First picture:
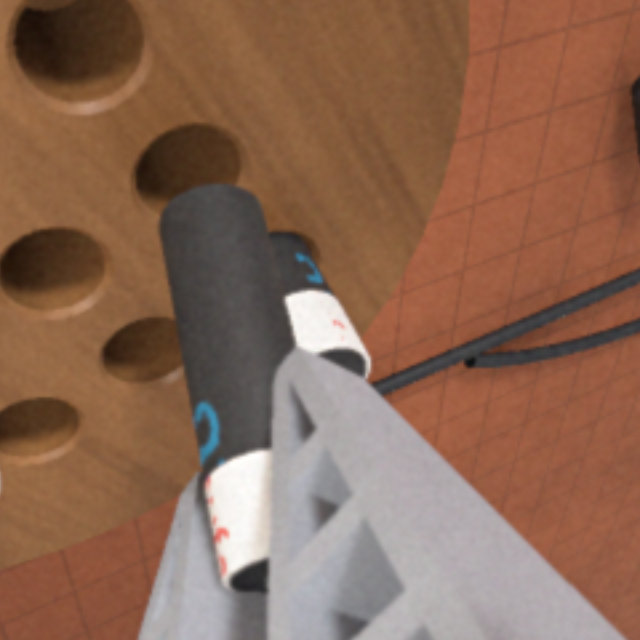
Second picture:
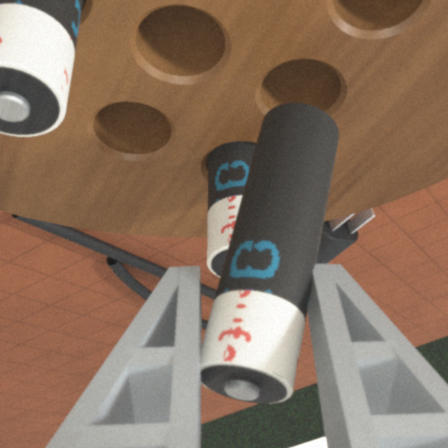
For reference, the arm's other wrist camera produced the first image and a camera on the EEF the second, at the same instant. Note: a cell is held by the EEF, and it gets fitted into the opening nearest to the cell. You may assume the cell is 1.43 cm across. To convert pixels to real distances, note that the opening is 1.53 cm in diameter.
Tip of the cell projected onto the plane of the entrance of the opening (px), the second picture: (297, 97)
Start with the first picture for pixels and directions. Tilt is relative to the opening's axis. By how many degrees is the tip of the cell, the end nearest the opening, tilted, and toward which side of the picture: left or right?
10.5° to the right
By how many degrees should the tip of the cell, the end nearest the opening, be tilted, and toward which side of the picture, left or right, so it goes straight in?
10.5° to the left
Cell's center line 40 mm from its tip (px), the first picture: (269, 489)
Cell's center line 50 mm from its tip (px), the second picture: (242, 385)
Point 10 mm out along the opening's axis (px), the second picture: (304, 134)
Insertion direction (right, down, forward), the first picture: [-0.35, -0.73, 0.59]
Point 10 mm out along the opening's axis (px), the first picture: (212, 222)
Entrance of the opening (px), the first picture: (191, 178)
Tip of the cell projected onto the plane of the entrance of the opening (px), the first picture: (193, 183)
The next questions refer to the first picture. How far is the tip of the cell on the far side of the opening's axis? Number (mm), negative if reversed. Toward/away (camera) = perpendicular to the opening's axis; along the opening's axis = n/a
+0.9
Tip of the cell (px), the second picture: (300, 130)
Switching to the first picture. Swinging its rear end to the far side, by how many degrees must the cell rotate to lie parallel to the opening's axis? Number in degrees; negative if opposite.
-8.3
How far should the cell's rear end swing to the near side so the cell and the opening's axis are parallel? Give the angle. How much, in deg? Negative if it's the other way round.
+8.3
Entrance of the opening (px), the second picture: (301, 94)
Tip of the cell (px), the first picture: (210, 219)
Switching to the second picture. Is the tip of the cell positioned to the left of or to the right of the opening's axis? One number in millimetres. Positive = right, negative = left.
-0.7
